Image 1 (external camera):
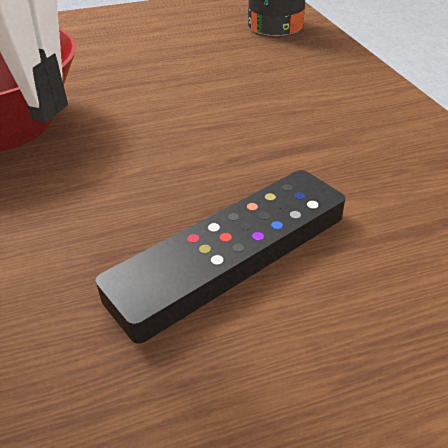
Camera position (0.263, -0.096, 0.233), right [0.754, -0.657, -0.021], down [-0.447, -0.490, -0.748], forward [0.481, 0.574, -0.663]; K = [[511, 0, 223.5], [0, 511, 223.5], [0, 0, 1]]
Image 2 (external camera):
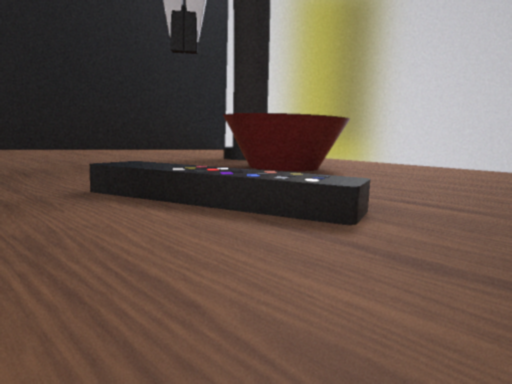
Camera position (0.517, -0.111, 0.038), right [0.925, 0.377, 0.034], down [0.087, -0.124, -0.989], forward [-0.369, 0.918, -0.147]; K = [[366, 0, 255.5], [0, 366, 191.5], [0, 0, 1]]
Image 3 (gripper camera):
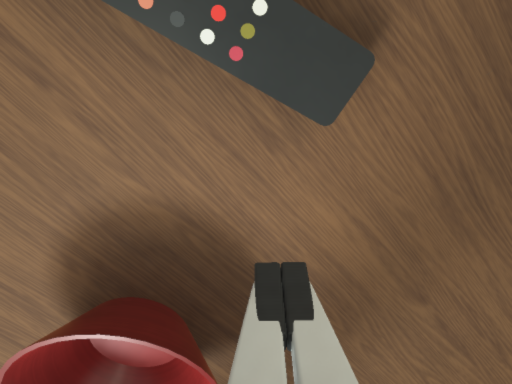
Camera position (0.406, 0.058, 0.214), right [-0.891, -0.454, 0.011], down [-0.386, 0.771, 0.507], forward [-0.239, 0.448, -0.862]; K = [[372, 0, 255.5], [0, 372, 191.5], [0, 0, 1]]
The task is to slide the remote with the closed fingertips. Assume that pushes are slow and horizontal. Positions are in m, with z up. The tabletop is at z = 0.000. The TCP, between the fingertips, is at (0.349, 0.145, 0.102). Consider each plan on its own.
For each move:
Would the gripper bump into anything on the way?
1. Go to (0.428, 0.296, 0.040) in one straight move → Yes
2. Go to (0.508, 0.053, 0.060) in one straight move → No
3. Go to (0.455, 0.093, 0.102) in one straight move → No
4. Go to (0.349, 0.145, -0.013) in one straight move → Yes
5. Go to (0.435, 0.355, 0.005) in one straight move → Yes
